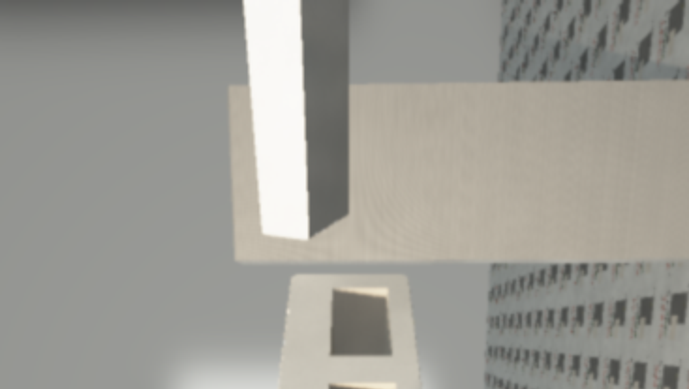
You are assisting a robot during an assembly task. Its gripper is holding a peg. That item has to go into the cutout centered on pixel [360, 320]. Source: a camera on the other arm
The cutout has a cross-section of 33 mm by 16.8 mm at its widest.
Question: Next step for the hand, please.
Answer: Tilt the peg's tail end 11 degrees toward the viewer, pivoting on its tip. Turn it 23 degrees anticlockwise, as seen from its tail end. Shift the peg 15.4 mm to the right and 50.3 mm toward the viewer. Then push it straight in.

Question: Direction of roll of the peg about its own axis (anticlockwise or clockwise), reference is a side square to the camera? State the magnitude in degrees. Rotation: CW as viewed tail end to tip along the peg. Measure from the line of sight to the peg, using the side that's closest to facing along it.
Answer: clockwise, 27 degrees
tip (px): (308, 225)
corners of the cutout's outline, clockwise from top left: (332, 288), (387, 288), (392, 356), (329, 356)
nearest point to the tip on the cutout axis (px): (360, 309)
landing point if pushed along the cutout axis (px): (308, 235)
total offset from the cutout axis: 52.6 mm
